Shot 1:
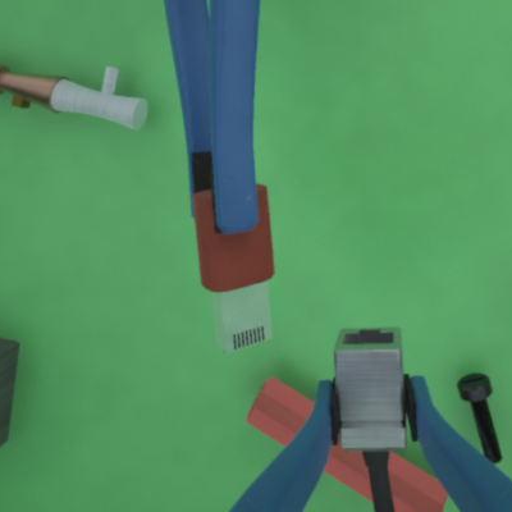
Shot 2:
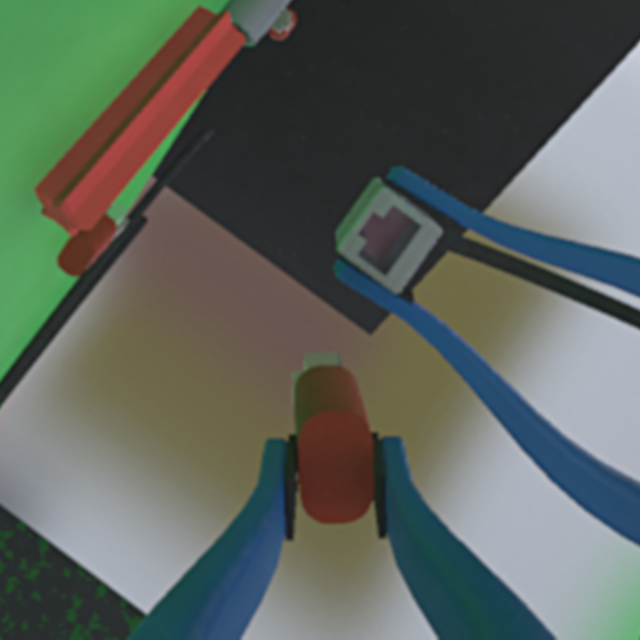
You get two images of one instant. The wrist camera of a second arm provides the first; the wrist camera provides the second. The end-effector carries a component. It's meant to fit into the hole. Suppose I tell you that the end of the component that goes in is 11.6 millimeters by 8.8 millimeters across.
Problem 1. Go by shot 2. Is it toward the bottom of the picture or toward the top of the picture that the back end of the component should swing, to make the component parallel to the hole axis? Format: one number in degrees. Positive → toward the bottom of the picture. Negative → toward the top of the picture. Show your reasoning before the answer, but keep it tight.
Tip at (321, 383)
30 mm back along its center line: (333, 449)
If it were straight, that would be at (320, 440)
The difference has a component of 9.7 px toward the bottom of the picture
At about 6.57 px/mm, that's 9.7 / 6.57 = 1.5 mm
Its back end leans asin(1.5 / 30) = 3° that way, so its tip points toward the top of the picture
Answer: -3
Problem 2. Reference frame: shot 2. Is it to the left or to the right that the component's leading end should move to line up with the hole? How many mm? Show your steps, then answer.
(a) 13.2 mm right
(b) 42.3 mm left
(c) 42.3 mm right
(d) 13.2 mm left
Tip at (321, 383), hole at (389, 240)
Gap along the axis ≈ 1.7 mm
Pushed straight in, it lands at (321, 380)
Its miss has a component of 68.5 px to the left
Scale that way ≈ 5.2 px/mm
Offset = 68.5 / 5.2 = 13.2 mm
Answer: a
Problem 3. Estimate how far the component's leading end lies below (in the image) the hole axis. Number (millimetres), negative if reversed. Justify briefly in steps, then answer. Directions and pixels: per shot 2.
Tip at (321, 383), hole at (389, 240)
Gap along the axis ≈ 1.7 mm
Pushed straight in, it lands at (321, 380)
Its miss has a component of 140.1 px toward the bottom of the picture
Scale that way ≈ 5.31 px/mm
Offset = 140.1 / 5.31 = 26.4 mm
Answer: 26.4
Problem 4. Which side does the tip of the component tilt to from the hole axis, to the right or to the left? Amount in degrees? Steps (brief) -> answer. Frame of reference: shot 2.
Tip at (321, 383)
30 mm back along its center line: (333, 449)
If it were straight, that would be at (320, 440)
The difference has a component of 12.3 px to the right
At about 6.37 px/mm, that's 12.3 / 6.37 = 1.9 mm
Its back end leans asin(1.9 / 30) = 4° that way, so its tip points to the left
Answer: left, 4°
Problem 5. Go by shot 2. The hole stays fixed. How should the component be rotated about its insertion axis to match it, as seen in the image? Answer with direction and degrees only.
clockwise 37 degrees
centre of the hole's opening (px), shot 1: (368, 338)
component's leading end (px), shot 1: (244, 341)
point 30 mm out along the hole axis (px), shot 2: (402, 267)
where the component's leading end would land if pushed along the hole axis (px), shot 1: (244, 349)
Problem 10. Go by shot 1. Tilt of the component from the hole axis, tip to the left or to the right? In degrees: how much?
right, 1°
